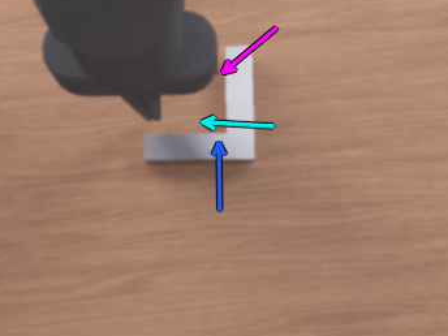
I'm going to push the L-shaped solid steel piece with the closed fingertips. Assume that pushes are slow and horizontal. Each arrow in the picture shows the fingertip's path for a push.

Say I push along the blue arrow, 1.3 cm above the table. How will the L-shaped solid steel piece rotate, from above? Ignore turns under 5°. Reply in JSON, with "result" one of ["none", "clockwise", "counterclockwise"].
{"result": "none"}
